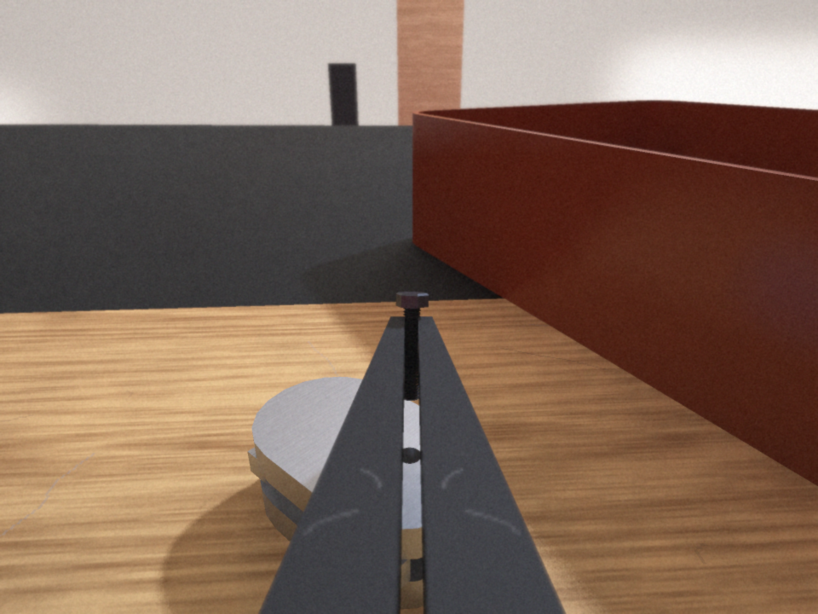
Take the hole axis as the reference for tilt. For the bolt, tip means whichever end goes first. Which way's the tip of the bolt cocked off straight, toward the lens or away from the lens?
Toward
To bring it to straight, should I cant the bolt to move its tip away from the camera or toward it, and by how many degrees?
Tip away from the camera, 19°
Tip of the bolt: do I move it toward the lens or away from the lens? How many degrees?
Away from the lens, 19°
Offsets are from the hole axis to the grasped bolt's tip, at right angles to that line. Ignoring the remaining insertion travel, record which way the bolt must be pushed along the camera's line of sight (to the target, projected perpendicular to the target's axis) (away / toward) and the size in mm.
Toward, 4.8 mm
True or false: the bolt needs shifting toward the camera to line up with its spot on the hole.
True
